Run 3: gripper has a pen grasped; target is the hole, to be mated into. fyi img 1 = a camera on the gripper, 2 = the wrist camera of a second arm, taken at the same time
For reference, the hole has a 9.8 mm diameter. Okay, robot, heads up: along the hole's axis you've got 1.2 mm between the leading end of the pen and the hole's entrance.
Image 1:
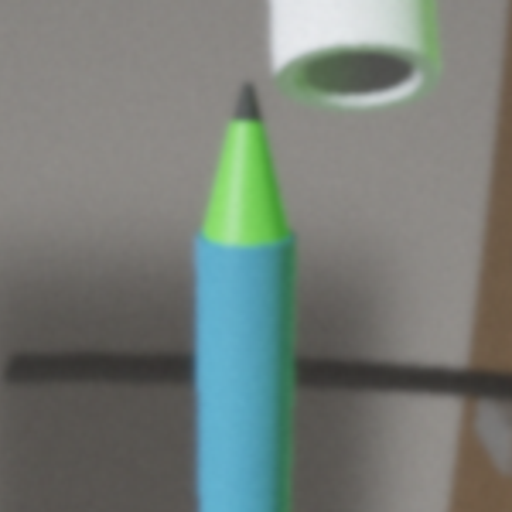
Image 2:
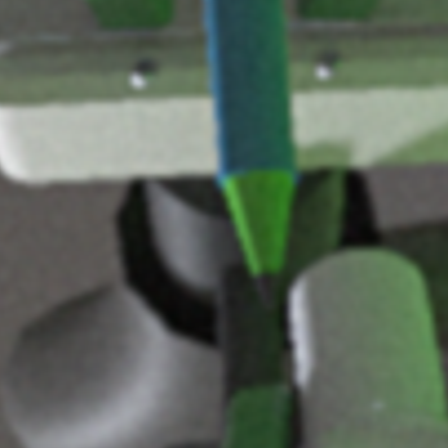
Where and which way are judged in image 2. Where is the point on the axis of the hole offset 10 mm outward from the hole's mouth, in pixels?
[348, 233]
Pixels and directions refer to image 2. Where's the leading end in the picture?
[269, 305]
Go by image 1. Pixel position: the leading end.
[248, 82]
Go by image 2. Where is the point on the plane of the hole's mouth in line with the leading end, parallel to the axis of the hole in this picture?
[270, 313]
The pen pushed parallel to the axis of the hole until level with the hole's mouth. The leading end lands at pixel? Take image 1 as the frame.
[247, 70]
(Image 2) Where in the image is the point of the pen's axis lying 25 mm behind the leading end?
[251, 84]
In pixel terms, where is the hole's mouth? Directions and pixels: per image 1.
[357, 78]
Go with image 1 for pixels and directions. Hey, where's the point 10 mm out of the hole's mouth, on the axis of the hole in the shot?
[362, 180]
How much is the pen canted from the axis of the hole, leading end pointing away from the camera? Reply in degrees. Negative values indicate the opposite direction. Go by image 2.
33
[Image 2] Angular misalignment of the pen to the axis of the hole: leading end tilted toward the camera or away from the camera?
Away
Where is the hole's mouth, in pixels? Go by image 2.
[358, 298]
